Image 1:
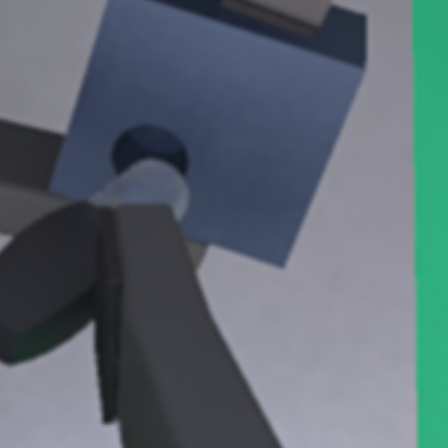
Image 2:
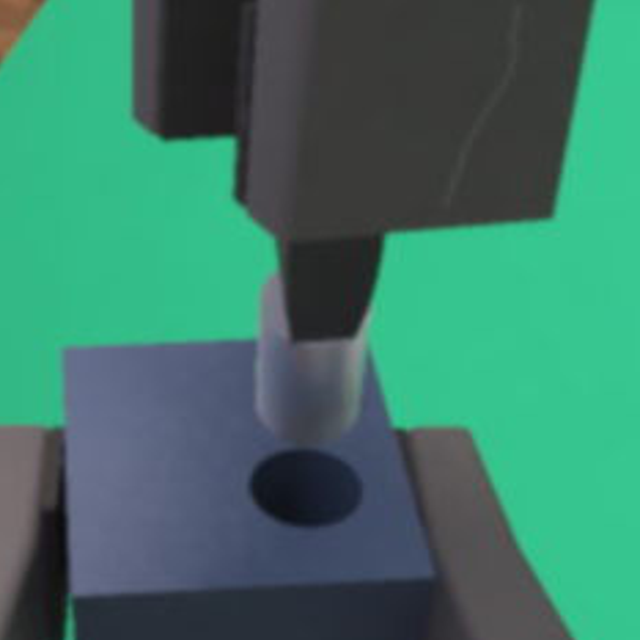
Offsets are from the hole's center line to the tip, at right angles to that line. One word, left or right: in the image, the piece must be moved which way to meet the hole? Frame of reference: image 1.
left

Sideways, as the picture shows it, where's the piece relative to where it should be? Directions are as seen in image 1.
Too far right

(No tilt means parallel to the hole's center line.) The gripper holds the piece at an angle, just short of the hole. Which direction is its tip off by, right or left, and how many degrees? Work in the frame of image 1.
Right, 15.7 degrees

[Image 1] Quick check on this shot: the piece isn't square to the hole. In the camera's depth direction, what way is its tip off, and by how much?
Away from the camera, 3.7°

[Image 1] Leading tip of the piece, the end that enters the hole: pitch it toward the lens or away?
Toward the lens
